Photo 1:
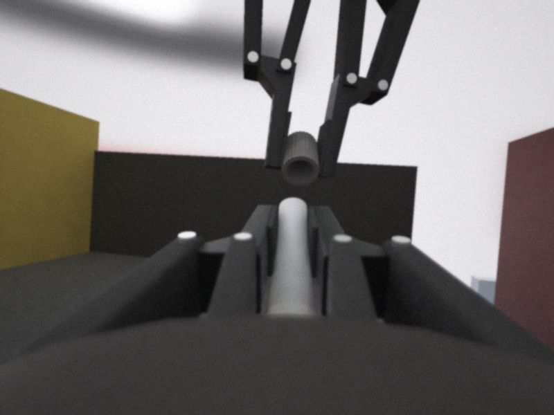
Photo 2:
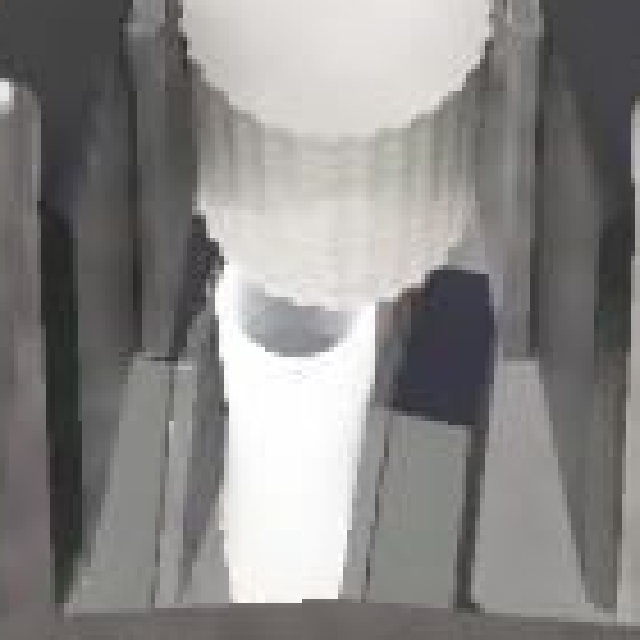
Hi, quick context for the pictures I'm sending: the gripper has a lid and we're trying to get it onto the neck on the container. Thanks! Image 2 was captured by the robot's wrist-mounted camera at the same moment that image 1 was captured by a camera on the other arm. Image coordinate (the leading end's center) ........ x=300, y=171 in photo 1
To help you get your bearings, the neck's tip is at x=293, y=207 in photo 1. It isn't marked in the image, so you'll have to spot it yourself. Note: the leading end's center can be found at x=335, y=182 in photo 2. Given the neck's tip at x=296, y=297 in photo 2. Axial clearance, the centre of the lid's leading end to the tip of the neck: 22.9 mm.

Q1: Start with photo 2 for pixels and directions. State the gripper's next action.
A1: Move the lid 2.7 mm to the left and 2.5 mm further from the camera. Then guide it straight on.
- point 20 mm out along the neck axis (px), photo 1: x=293, y=178
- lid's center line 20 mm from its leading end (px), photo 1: x=300, y=147
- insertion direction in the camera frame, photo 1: [-0.05, 0.68, -0.73]
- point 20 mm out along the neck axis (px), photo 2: x=292, y=169
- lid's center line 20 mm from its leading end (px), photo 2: x=335, y=17
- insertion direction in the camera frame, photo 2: [0.04, 0.53, 0.85]
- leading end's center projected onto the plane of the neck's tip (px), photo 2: x=334, y=328
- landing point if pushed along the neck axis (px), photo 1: x=300, y=204
